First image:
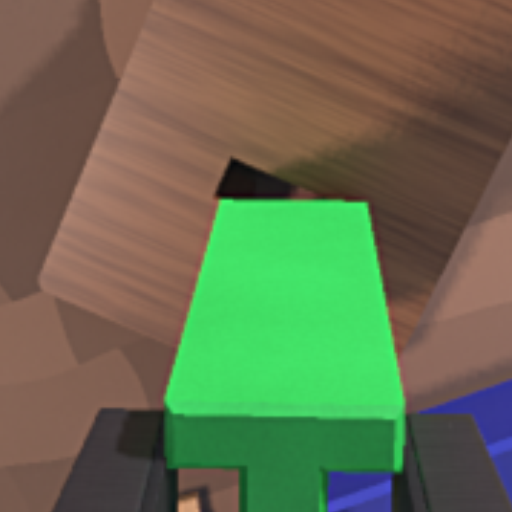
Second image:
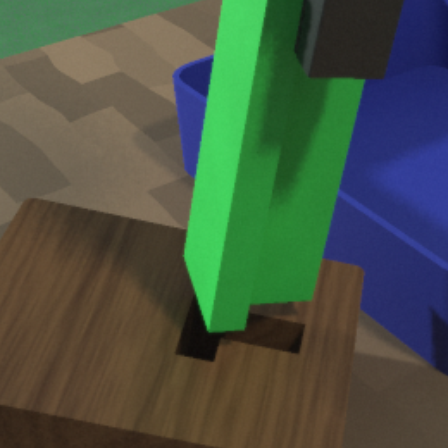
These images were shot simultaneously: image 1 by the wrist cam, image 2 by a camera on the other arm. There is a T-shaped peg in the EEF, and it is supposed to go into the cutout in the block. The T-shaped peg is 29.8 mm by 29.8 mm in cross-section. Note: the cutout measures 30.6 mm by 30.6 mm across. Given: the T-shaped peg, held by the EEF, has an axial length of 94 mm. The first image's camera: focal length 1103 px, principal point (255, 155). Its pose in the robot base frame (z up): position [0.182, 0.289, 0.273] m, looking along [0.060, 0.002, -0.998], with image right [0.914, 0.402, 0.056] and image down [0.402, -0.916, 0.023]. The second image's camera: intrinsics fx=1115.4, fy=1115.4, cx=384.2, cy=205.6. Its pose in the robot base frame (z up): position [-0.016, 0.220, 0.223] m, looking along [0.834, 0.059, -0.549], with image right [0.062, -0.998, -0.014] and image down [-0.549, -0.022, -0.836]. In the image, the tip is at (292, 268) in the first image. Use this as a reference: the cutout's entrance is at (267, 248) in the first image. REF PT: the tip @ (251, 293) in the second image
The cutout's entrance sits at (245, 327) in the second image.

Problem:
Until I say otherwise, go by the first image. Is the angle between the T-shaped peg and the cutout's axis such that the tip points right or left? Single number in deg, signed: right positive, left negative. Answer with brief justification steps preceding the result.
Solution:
Tip at (292, 268)
50 mm back along its center line: (288, 369)
If it were straight, that would be at (291, 368)
The difference has a component of 3.0 px left
At about 6.07 px/mm, that's 3.0 / 6.07 = 0.5 mm
Its tail end leans asin(0.5 / 50) = 1° that way, so its tip points right
Answer: 1
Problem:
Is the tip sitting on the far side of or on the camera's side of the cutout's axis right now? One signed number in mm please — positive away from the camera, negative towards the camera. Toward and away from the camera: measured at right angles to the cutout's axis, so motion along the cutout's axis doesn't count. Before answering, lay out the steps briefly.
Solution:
The first image: tip at (292, 268), cutout at (267, 248)
The second image: tip at (251, 293), cutout at (245, 327)
Let g be the gap along the axis, d the offset away from the first image's camera, and s the offset to the right in the first image
s ≈ 5.5 mm
In the first image it looks 3.6 mm out along the axis: 0.31 g + 0.95 d - 0.04 s = 3.6
In the second image it looks 9.0 mm out along the axis: 0.76 g + 0.21 d + 0.62 s = 9.0
Solving: g = 6.9 mm, d = 1.8 mm
Answer: 1.8
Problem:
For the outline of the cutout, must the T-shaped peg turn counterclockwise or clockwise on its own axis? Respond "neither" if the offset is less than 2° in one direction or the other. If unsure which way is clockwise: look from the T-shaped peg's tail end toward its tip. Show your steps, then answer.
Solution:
Across its tip, its midline runs from (227, 267) to (358, 269)
Matched to the cutout, that would run from (232, 242) to (352, 294)
So it's rolled about 24° counterclockwise
Answer: clockwise
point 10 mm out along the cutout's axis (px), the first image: (266, 263)
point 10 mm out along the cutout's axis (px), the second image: (250, 297)
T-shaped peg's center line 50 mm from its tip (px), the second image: (283, 132)
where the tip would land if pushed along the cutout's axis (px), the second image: (247, 313)
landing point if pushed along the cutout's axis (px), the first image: (292, 258)
